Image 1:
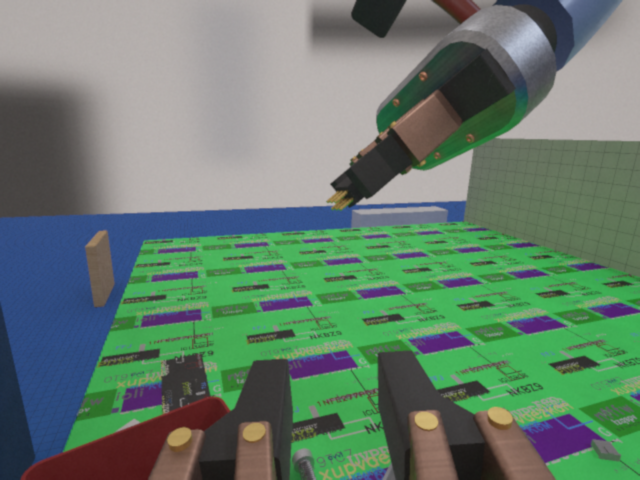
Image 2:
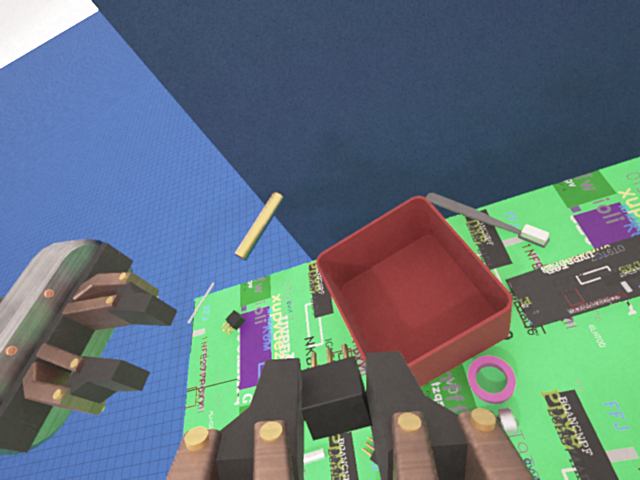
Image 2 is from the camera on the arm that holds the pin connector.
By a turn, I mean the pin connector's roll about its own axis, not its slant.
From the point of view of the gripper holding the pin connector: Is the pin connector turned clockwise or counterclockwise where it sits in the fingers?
Counterclockwise
